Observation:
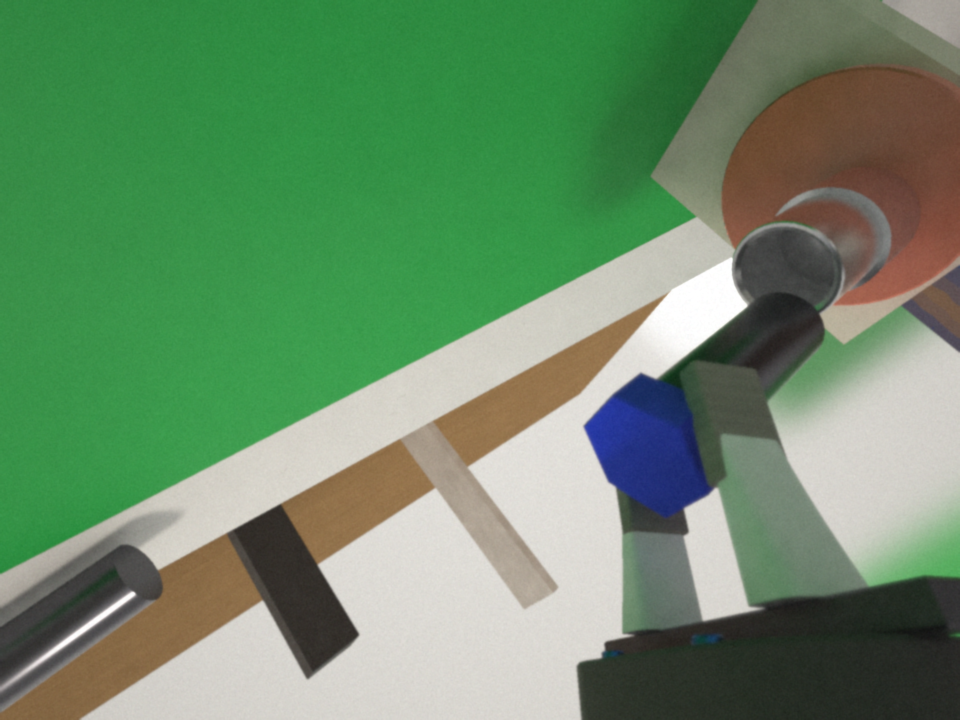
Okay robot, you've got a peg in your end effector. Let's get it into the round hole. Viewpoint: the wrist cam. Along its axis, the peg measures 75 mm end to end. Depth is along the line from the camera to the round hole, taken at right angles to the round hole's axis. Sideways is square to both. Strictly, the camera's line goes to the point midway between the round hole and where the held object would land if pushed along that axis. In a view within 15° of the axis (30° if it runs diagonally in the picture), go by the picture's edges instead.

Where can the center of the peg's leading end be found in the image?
(781, 327)
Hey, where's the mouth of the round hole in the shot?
(782, 274)
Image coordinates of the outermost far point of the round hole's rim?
(751, 300)
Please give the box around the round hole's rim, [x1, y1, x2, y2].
[738, 231, 832, 314]
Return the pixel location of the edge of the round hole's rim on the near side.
(817, 243)
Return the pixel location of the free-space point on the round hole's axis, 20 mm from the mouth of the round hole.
(749, 298)
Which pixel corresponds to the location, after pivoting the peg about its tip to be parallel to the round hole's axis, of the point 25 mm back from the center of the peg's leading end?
(741, 362)
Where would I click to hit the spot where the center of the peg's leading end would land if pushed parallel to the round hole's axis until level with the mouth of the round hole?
(784, 325)
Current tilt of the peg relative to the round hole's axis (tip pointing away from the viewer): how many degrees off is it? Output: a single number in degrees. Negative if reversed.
0
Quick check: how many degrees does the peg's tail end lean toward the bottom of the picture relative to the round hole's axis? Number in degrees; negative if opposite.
1
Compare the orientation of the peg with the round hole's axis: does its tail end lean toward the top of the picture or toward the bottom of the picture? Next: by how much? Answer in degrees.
1 degree down
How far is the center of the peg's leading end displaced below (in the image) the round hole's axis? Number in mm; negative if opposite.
12
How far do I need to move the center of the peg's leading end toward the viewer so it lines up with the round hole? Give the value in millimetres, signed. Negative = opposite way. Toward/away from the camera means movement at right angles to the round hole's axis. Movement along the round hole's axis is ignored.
11
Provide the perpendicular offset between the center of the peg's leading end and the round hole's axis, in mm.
17
